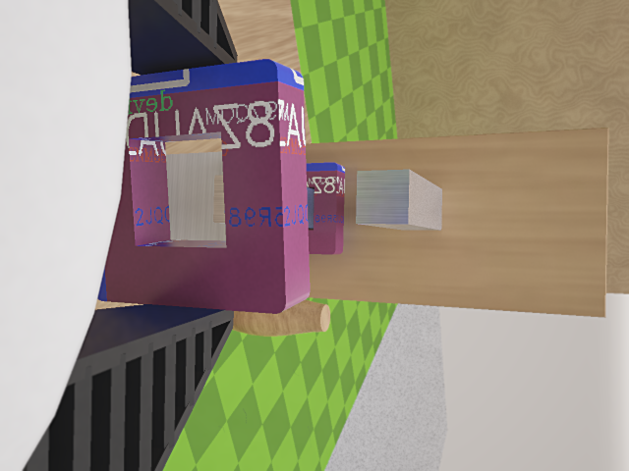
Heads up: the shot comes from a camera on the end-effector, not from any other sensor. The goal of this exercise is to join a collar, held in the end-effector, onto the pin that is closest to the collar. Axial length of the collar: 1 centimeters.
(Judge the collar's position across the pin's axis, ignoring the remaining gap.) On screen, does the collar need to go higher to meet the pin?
Yes
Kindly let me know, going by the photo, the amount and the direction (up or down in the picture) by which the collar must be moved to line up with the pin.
Up, 8 mm
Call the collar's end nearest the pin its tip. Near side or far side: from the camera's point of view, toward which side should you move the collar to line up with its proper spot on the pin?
Near side
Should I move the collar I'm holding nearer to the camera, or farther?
I should move it nearer.
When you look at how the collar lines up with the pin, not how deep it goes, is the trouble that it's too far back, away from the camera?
Yes
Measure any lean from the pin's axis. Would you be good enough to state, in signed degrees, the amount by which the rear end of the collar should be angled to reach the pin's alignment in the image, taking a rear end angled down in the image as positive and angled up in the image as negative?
-7°
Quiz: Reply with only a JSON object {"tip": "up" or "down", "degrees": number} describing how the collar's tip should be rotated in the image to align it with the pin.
{"tip": "down", "degrees": 7}
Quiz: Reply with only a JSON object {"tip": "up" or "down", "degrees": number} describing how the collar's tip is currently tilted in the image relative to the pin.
{"tip": "up", "degrees": 7}
